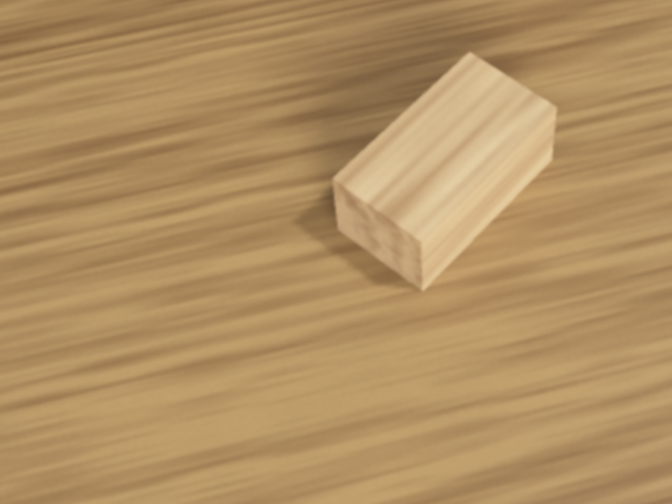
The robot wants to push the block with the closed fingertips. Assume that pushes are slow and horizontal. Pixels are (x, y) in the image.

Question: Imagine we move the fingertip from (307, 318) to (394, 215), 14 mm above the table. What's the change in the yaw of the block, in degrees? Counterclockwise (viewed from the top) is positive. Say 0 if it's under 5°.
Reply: 0
